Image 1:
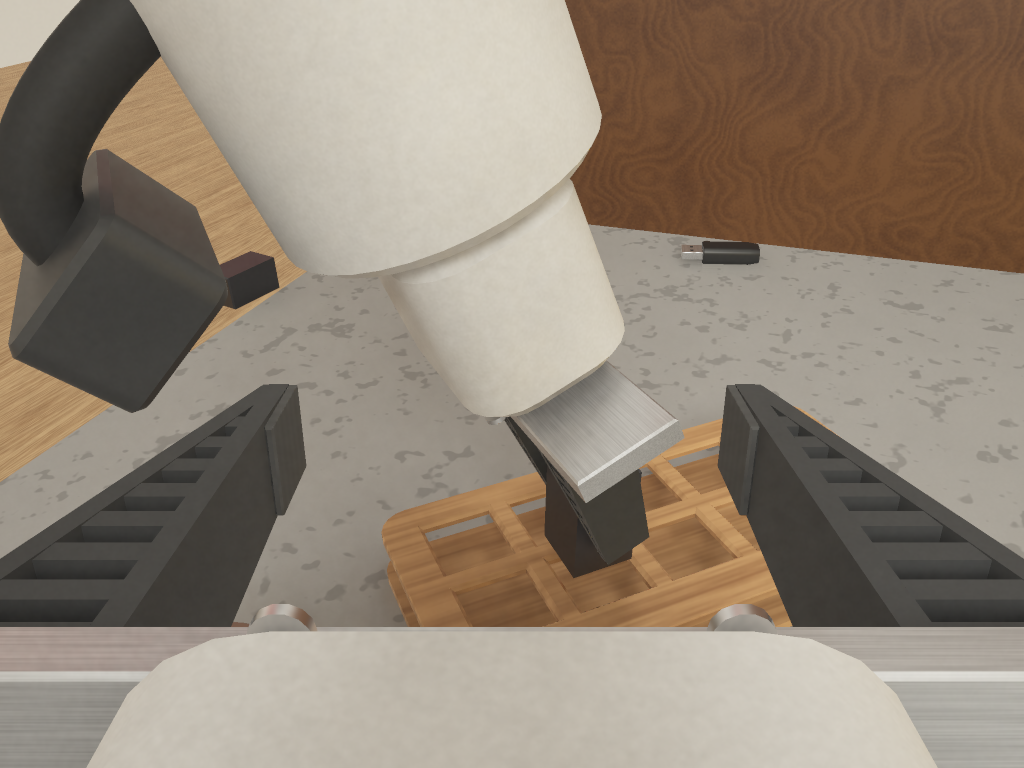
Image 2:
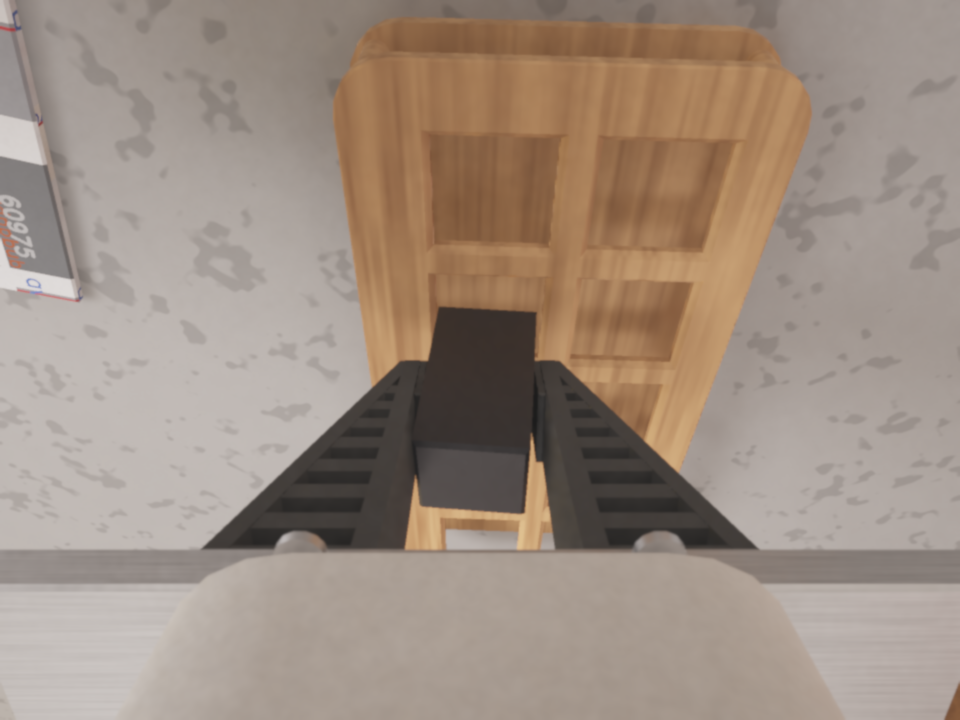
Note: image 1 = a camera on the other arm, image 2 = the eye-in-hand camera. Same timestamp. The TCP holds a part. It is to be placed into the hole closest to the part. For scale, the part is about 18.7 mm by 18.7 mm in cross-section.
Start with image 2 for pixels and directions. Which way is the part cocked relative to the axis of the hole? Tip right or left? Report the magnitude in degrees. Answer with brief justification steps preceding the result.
Tip at (487, 341)
30 mm back along its center line: (473, 464)
If it were straight, that would be at (483, 463)
The difference has a component of 10.3 px left
At about 5.94 px/mm, that's 10.3 / 5.94 = 1.7 mm
Its rear end leans asin(1.7 / 30) = 3° that way, so its tip points right
=> 3° right
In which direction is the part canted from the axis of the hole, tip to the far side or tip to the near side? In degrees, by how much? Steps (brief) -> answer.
If it were straight, the part would be seen about 43° from end-on
It's seen about 44° from end-on
Its rear end leans 44 - 43 = 1° to the far side, so its tip points to the near side
=> 1° to the near side
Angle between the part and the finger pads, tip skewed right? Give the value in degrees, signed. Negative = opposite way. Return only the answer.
5
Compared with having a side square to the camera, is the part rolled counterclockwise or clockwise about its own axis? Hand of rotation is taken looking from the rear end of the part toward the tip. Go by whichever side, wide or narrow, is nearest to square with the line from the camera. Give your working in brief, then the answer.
Across its tip, its midline runs from (444, 339) to (530, 344)
Square to the camera, that would run from (444, 336) to (530, 346)
So it's rolled about 4° counterclockwise
=> Counterclockwise
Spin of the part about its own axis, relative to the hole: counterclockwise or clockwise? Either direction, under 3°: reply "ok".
ok
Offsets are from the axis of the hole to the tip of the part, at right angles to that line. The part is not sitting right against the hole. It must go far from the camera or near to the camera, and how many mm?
Far from the camera, by 4.2 mm.
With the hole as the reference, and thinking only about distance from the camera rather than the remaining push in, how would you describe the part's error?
Closer to the camera than the target
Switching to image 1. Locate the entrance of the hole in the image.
(598, 571)
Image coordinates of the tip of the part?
(587, 548)
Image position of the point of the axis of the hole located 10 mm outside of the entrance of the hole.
(599, 546)
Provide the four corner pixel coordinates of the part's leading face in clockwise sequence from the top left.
(547, 537), (598, 521), (627, 559), (574, 577)
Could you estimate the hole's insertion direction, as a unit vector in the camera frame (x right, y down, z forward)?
[0.03, 0.85, 0.52]
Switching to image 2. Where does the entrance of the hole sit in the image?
(489, 322)
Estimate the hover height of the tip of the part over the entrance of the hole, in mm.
10.8
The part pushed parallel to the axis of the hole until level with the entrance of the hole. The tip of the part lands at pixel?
(488, 307)
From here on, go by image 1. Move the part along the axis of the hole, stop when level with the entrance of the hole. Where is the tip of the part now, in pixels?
(586, 575)
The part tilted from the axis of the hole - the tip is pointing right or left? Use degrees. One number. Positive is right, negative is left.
-2
